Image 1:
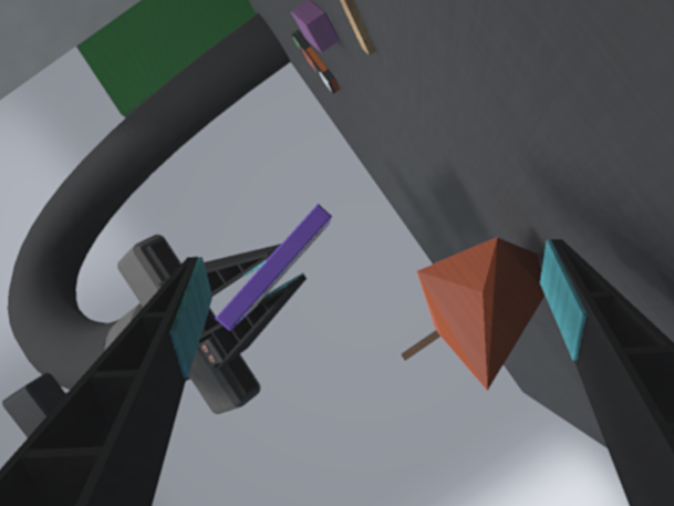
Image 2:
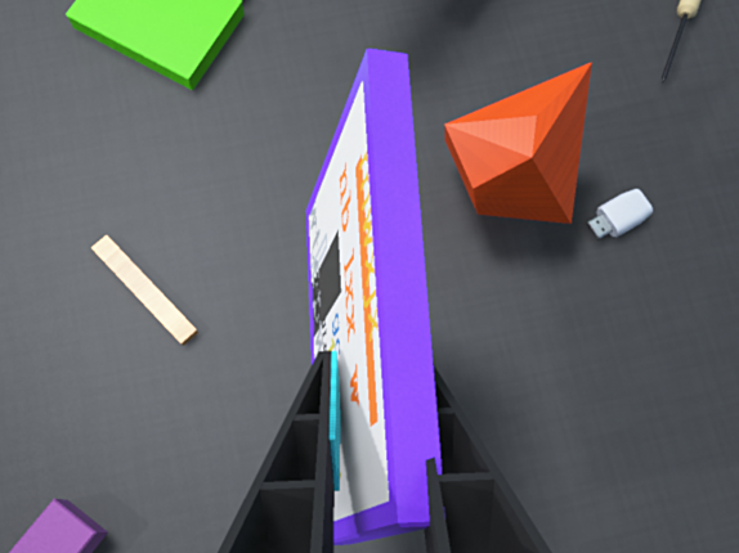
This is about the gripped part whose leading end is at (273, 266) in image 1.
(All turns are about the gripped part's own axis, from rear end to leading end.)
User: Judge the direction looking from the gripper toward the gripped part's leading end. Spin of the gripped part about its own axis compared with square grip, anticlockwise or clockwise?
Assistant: clockwise
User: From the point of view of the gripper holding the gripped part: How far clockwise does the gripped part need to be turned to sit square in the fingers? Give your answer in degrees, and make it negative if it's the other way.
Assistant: -16.1
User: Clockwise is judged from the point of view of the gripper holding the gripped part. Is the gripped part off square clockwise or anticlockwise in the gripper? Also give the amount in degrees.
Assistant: clockwise, 16.1 degrees
